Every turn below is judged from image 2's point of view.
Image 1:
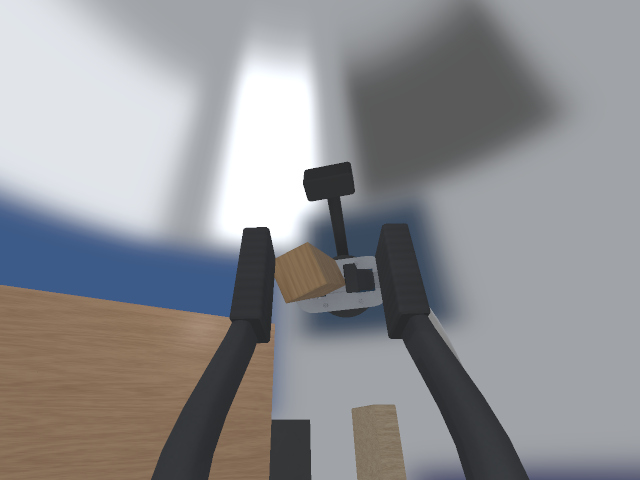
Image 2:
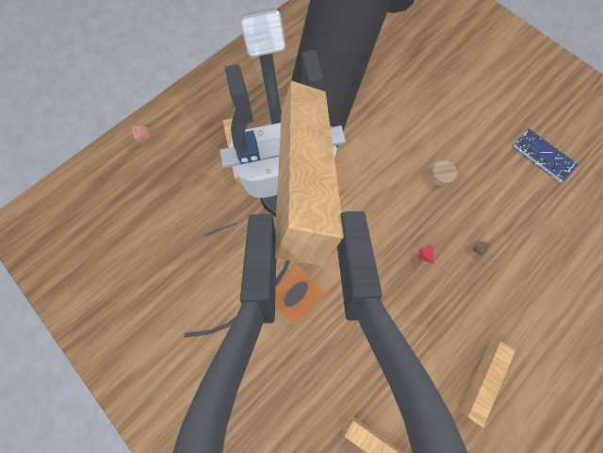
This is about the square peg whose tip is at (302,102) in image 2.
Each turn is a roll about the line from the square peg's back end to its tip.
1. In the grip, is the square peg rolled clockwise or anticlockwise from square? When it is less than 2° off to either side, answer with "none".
Clockwise
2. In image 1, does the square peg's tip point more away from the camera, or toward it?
Toward
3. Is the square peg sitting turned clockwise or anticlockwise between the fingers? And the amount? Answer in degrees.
18.7° clockwise
